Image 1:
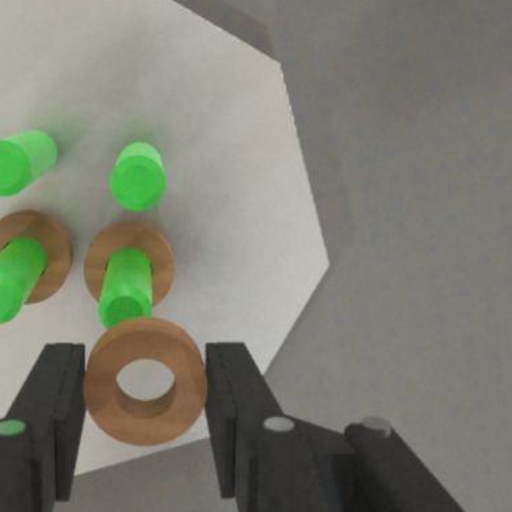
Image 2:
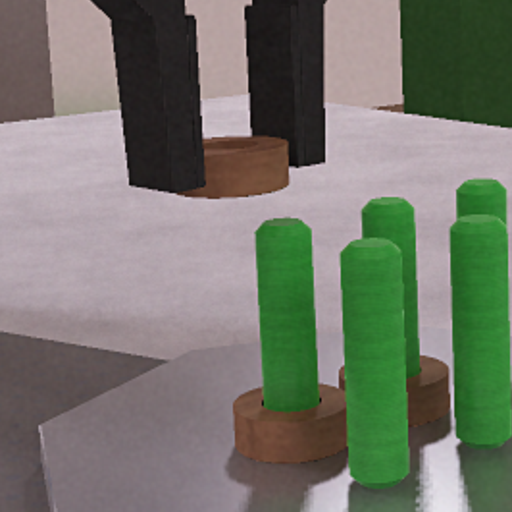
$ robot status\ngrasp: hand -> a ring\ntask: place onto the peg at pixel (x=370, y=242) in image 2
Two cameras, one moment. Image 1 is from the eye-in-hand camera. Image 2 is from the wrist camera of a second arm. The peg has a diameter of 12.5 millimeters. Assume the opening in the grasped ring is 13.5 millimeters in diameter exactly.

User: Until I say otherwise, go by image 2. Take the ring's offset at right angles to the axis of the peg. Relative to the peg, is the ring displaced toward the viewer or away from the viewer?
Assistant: Away from the viewer
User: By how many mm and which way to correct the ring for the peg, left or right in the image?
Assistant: 28.9 mm right
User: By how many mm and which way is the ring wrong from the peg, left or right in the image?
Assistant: 28.9 mm left
